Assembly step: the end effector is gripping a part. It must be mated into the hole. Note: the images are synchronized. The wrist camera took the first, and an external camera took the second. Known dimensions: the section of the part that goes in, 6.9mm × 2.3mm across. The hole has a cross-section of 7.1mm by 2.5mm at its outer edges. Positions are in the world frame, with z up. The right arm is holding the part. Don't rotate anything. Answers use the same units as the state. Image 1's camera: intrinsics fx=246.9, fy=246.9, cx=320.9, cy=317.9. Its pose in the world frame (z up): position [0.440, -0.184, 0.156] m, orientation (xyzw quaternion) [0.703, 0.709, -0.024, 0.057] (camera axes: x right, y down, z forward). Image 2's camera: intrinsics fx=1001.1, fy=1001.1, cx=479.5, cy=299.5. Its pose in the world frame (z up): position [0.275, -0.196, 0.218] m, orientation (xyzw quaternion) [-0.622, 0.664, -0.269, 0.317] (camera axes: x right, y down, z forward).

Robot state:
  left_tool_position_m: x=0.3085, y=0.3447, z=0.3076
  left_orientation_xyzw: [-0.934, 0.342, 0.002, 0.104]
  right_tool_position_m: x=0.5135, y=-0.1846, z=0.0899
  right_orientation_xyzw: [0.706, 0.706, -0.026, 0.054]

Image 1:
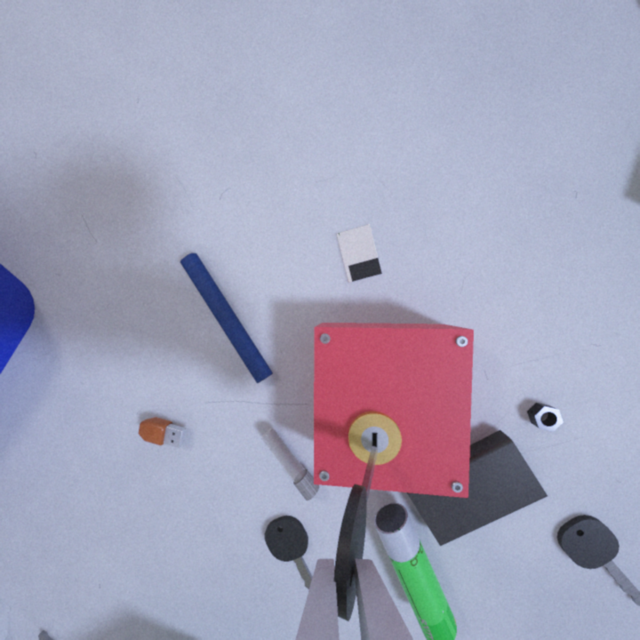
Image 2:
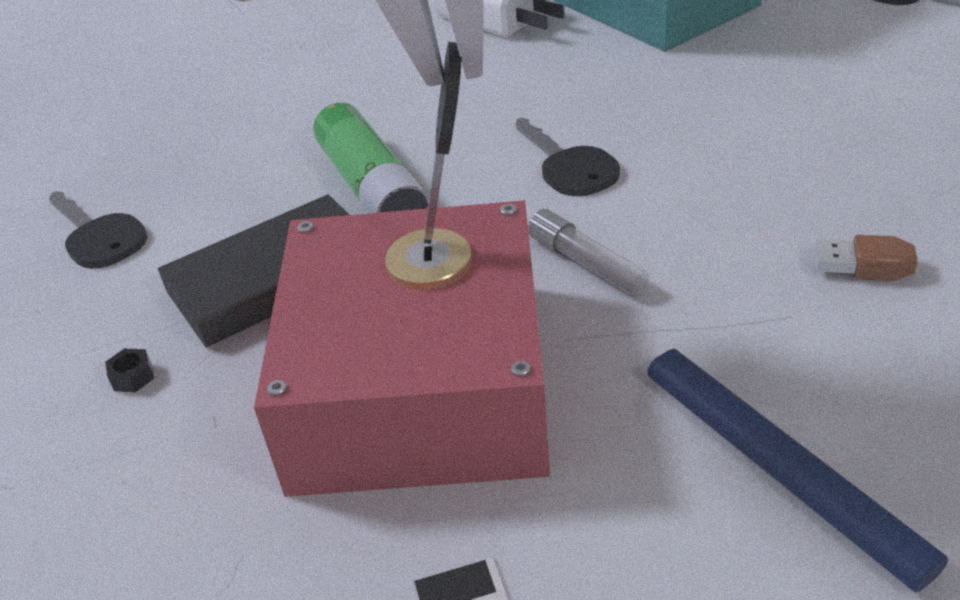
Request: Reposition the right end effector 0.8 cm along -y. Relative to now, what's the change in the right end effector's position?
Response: x=0.0000, y=-0.0080, z=0.0000
